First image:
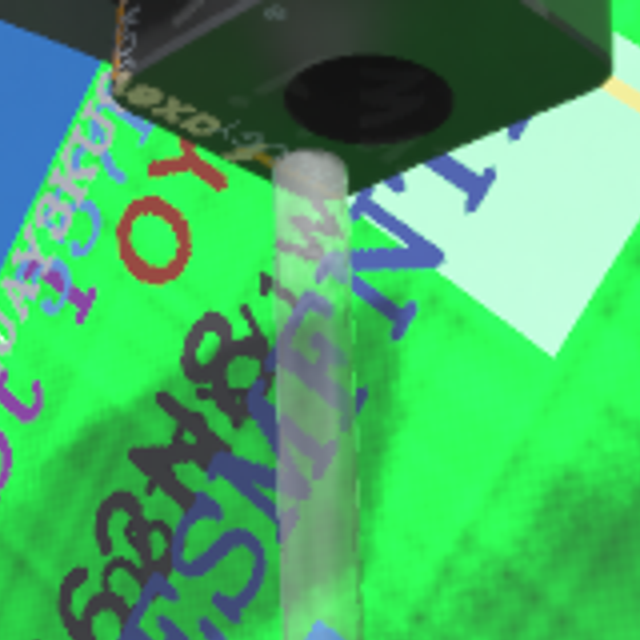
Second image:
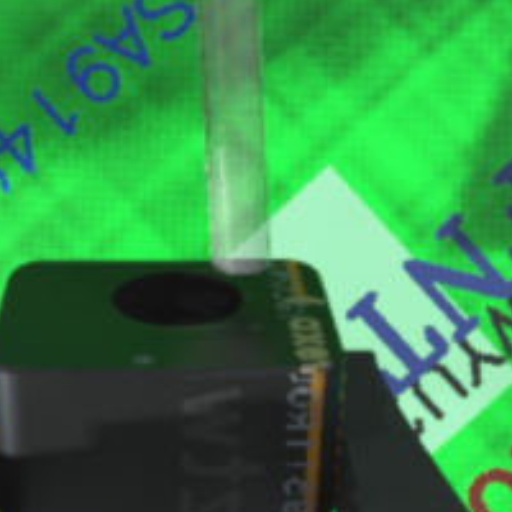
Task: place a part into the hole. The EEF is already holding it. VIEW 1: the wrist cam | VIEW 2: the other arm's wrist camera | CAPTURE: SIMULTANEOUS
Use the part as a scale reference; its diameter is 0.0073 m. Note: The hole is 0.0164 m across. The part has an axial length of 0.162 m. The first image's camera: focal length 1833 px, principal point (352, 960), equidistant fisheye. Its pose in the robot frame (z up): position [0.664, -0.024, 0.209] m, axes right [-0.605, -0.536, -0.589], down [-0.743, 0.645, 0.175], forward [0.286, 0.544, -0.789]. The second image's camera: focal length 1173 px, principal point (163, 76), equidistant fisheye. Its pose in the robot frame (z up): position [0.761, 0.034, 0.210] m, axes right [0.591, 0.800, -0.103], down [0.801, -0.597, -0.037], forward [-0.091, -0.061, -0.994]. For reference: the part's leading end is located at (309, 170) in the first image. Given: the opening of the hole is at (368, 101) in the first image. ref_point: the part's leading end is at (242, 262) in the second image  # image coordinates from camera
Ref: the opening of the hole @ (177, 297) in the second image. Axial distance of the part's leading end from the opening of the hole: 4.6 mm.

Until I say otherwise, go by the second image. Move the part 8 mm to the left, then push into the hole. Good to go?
No. Swing the part's rear end 3.8 degrees to the right, pivoting on its leading end. Then make that move, and guide it straight in.
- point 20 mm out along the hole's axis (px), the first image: (365, 280)
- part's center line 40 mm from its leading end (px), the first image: (320, 542)
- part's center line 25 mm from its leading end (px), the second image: (231, 64)
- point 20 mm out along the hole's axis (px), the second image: (177, 144)
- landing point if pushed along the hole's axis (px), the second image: (241, 296)
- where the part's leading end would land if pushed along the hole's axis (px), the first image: (311, 131)

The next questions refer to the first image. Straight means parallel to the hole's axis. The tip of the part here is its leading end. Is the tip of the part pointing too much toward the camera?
No

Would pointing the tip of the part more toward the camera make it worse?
No

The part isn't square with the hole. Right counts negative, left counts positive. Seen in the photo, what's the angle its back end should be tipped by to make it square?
3.0°
